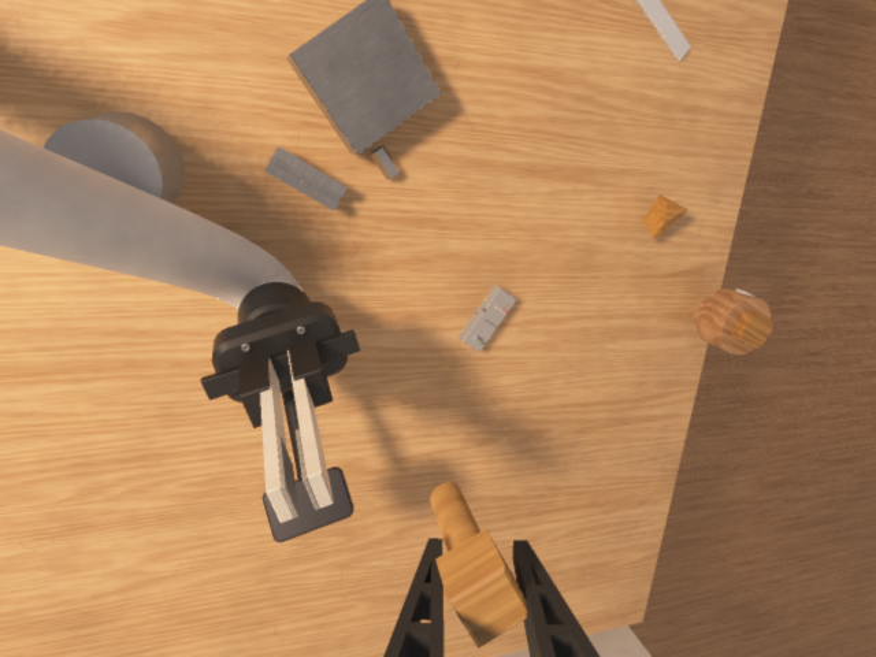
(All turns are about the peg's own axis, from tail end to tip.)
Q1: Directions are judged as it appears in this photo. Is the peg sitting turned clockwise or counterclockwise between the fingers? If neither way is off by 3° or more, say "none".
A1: Counterclockwise

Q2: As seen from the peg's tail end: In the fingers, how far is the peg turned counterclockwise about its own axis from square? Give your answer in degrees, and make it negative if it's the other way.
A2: 30

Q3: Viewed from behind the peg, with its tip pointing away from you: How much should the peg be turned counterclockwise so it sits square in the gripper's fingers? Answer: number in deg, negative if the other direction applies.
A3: -30

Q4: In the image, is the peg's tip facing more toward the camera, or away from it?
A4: Away
